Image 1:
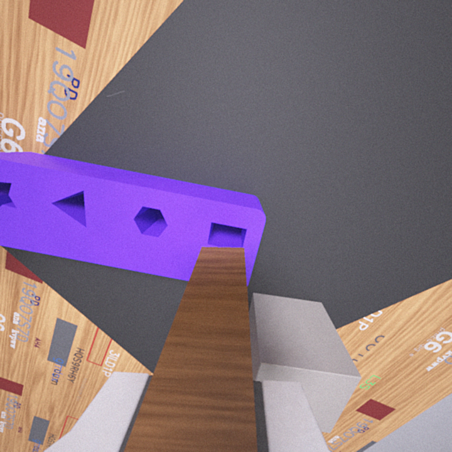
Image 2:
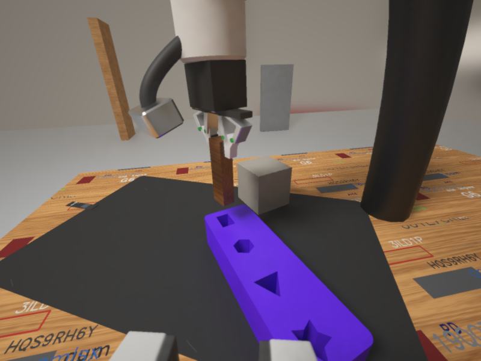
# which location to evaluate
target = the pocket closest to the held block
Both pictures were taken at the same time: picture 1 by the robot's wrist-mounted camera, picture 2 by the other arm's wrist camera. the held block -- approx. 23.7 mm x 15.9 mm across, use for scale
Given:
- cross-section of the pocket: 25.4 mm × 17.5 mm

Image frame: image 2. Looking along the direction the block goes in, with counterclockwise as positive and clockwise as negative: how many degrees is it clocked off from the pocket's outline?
10.5°
